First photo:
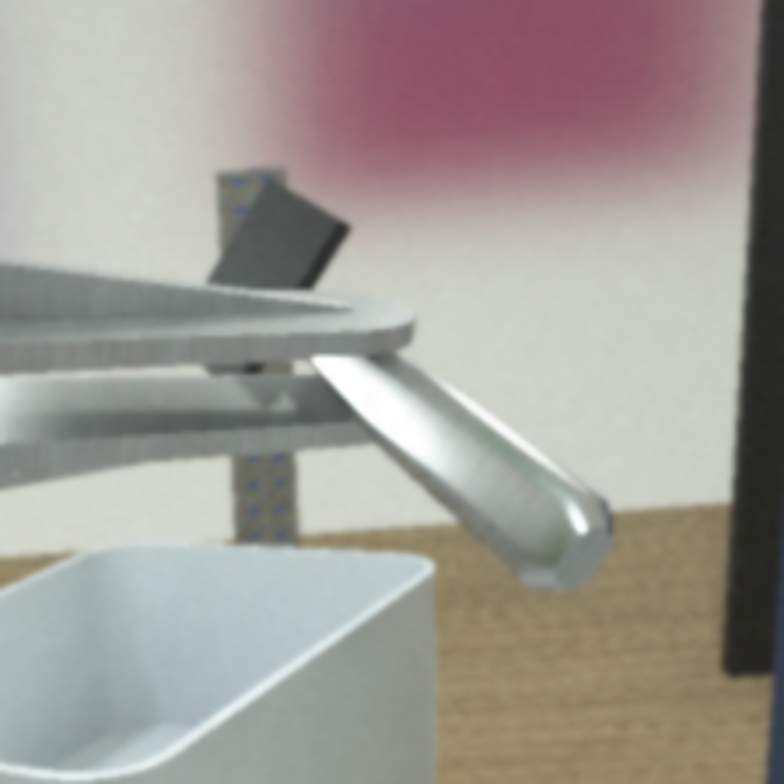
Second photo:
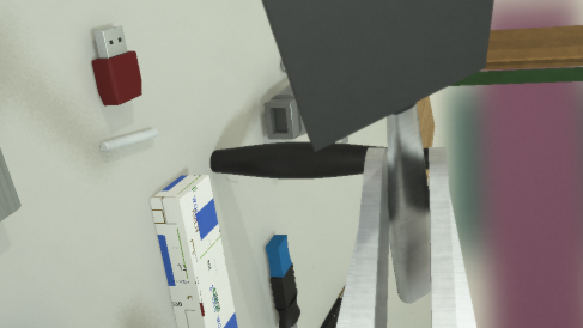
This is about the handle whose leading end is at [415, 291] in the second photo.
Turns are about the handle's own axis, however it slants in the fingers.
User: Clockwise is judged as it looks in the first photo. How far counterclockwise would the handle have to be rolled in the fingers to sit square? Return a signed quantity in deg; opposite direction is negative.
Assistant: 30
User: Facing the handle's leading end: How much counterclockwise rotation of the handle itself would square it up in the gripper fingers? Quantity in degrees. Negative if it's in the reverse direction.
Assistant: 30
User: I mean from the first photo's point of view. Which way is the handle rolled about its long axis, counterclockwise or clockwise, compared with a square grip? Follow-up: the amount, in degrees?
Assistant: clockwise, 30°
